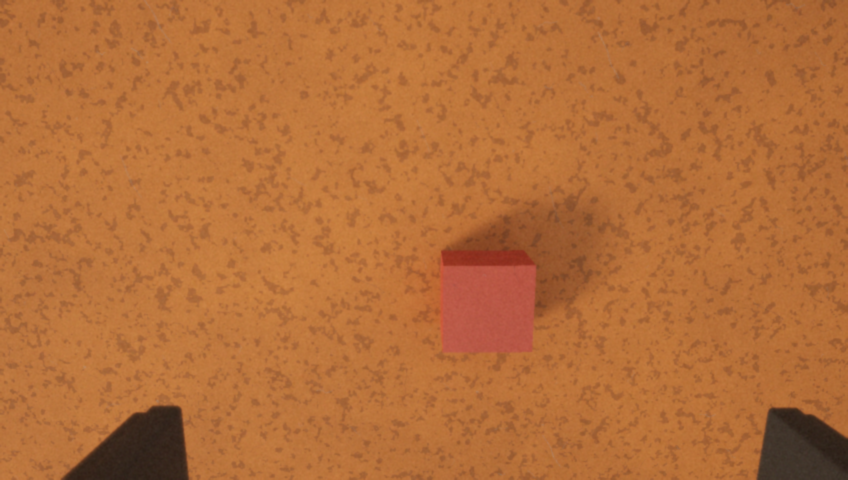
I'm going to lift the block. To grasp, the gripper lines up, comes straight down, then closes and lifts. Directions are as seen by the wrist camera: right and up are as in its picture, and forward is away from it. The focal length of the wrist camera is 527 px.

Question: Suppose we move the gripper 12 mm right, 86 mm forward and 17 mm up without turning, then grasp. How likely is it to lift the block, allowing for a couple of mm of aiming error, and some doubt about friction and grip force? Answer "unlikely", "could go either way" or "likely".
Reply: could go either way
